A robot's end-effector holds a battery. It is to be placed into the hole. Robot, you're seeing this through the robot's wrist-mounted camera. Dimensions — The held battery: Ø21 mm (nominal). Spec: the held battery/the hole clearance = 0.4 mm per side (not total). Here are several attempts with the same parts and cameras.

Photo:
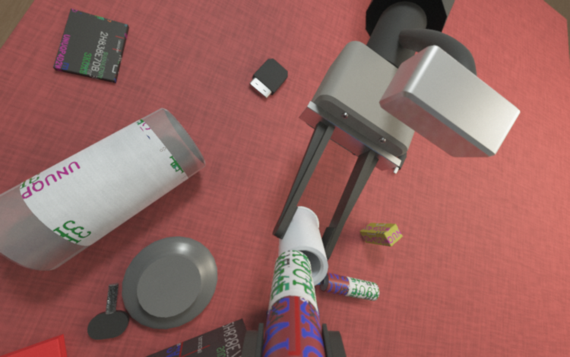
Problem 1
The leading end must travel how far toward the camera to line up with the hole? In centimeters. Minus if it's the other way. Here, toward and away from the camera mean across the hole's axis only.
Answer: -0.3
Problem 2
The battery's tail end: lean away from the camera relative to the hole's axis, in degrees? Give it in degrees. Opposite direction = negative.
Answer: -10
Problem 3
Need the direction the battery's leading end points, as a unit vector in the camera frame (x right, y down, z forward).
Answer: [0.02, -0.12, 0.99]

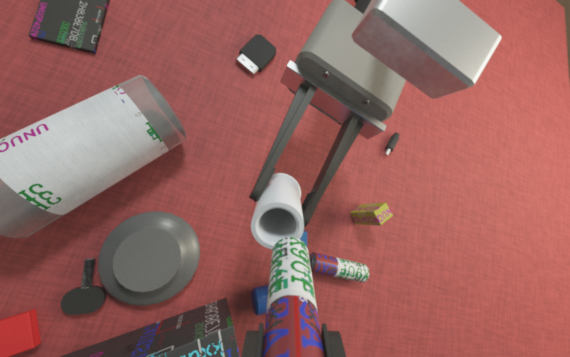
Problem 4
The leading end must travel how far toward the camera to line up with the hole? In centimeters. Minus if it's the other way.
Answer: +1.6
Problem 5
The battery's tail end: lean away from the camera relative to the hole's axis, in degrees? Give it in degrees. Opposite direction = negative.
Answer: 0
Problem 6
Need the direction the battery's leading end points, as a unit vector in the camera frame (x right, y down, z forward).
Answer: [0.00, -0.29, 0.96]

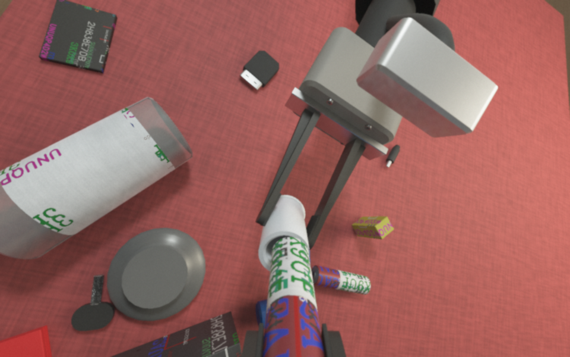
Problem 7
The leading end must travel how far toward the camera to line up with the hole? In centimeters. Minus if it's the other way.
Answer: -0.2
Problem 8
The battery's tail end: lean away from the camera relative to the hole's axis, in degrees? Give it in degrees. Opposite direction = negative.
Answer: 0
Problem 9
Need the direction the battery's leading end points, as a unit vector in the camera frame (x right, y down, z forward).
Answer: [0.00, -0.29, 0.96]

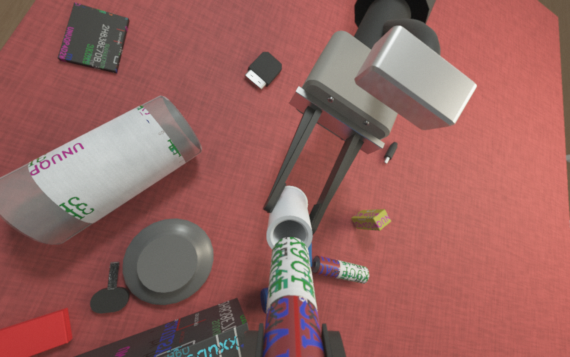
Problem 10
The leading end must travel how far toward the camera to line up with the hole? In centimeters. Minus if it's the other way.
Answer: 0.0
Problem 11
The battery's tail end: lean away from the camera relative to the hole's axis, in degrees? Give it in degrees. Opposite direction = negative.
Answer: 0
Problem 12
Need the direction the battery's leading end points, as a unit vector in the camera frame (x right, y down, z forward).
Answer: [0.00, -0.29, 0.96]

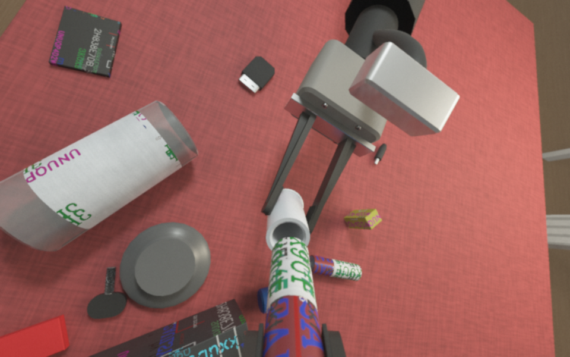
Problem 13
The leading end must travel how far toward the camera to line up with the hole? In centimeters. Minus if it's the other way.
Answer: -0.5
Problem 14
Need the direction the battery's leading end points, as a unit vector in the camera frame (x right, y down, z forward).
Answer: [0.00, -0.29, 0.96]

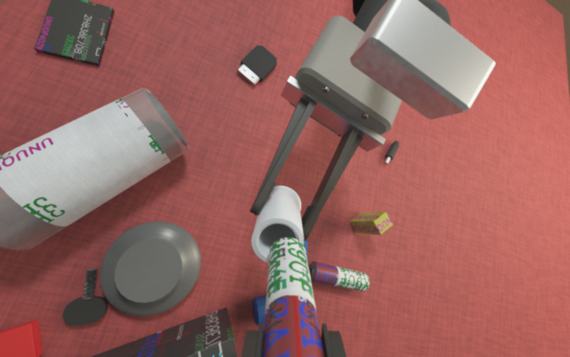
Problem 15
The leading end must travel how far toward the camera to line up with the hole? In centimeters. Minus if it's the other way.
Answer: +0.7
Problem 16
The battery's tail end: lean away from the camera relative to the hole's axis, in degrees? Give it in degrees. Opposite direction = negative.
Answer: 0
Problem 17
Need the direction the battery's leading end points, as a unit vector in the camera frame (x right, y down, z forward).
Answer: [-0.03, -0.29, 0.96]

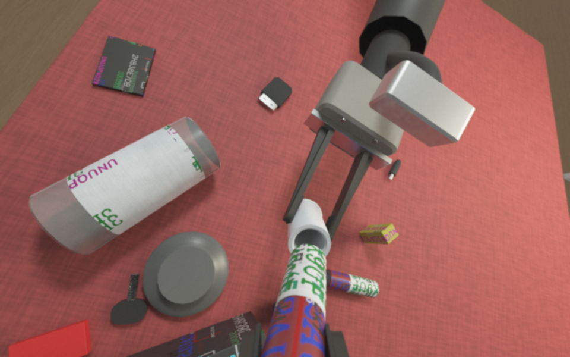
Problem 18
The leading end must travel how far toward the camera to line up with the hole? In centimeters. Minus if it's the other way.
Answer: -0.6
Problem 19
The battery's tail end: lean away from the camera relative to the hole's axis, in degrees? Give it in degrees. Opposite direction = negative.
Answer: -2
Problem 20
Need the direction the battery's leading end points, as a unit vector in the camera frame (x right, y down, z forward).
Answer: [0.17, -0.20, 0.96]
